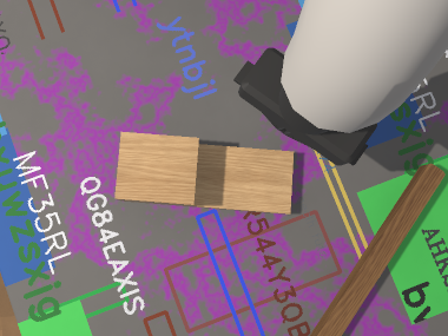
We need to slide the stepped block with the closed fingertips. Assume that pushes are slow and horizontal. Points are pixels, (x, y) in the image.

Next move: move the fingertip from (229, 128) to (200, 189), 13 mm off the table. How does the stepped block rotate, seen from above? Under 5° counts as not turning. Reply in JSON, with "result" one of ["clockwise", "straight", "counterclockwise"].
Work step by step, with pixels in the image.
In the image, it goes mostly down.
The center of mass is at (184, 173).
The push's line passes right of the center of mass.
Pushing down, right of the center of mass, turns it clockwise.
Answer: {"result": "clockwise"}
